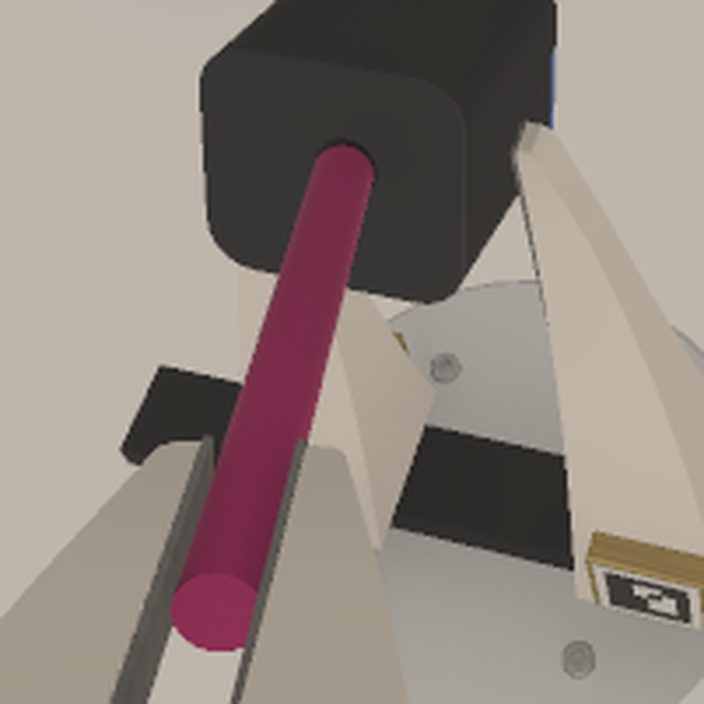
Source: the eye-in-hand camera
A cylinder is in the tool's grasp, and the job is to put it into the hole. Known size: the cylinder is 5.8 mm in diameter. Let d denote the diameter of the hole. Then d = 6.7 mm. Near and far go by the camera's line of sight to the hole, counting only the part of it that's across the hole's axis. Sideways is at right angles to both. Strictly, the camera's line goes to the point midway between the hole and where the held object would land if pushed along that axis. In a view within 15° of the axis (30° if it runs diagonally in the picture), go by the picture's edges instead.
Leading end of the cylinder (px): (343, 173)
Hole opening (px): (346, 167)
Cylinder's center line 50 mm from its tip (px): (254, 484)
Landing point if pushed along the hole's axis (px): (365, 147)
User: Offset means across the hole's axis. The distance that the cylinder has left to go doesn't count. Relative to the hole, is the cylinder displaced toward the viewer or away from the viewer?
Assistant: Toward the viewer
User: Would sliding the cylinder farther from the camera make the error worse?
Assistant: No
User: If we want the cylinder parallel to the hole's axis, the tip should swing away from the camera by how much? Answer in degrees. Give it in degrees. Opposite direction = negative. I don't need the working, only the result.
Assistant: -13.9
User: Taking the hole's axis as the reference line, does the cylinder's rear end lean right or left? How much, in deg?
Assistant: Right, 10.6 degrees
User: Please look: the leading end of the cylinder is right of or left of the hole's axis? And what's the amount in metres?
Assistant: Right, 0.0001 m
